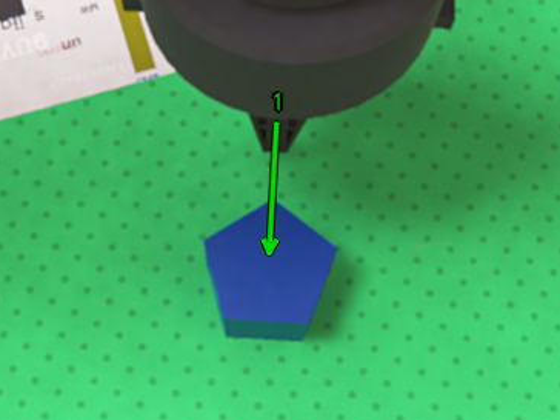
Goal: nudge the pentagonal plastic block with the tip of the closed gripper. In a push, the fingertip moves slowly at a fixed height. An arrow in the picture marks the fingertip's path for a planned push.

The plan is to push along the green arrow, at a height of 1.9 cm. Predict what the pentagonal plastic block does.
It slides along with almost no turn.

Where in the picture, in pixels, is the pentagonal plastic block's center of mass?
(268, 277)

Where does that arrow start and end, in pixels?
From (276, 123) to (269, 252)
